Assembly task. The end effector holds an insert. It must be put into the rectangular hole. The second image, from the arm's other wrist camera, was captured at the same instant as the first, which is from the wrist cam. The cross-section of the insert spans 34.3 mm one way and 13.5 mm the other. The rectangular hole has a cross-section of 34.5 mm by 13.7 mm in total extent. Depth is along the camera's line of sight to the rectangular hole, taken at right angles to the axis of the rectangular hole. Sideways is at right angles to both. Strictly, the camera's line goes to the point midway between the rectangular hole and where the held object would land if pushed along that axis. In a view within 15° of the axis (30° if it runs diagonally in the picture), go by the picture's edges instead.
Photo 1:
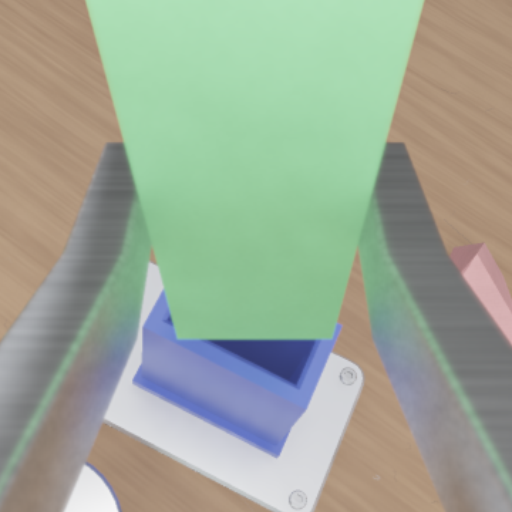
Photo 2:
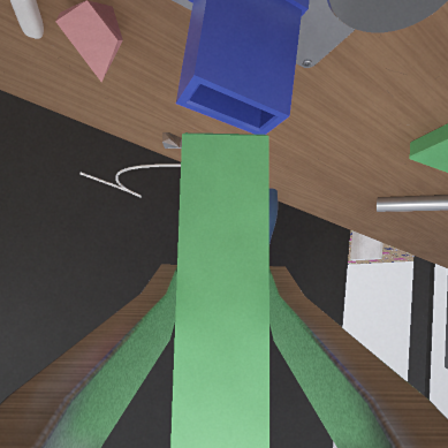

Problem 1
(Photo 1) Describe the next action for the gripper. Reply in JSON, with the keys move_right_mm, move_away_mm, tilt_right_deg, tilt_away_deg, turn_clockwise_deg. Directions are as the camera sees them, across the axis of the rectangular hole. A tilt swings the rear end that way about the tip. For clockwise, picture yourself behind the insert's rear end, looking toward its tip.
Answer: {"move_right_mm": -1.2, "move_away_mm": 0.3, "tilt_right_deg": 7, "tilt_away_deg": 2, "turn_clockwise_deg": 25}
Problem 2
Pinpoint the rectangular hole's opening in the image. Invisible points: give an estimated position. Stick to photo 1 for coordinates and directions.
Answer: (243, 325)
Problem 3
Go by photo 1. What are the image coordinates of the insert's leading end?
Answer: (254, 311)
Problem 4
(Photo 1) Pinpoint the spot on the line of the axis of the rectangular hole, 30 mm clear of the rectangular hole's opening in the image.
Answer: (258, 285)
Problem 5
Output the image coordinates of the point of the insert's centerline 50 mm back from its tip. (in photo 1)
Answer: (254, 221)
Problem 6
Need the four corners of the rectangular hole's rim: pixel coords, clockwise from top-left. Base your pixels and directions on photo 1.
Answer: (193, 270), (319, 333), (297, 384), (166, 318)
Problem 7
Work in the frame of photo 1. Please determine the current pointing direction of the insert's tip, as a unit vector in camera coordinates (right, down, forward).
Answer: [0.00, 0.50, 0.87]
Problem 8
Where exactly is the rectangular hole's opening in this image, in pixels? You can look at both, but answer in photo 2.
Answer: (232, 109)
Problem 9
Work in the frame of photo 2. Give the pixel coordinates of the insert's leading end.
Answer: (225, 140)
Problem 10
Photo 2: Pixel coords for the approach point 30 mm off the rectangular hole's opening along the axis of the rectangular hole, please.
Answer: (222, 176)
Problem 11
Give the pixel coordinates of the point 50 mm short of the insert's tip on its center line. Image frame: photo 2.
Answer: (223, 259)
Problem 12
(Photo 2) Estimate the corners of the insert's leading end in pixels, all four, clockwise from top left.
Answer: (185, 132), (265, 134), (262, 147), (188, 145)
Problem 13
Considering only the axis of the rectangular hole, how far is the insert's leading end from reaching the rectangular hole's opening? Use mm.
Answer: 14.4 mm
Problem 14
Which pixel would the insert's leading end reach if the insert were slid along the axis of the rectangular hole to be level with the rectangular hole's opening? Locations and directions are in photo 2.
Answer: (230, 108)
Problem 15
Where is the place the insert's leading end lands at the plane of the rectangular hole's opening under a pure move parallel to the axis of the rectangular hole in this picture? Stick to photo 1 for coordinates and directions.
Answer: (247, 328)
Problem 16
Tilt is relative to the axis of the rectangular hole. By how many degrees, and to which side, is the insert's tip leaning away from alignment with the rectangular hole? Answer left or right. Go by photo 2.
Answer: 7 degrees, left
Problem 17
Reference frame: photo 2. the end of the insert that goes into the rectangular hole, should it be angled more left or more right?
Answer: right
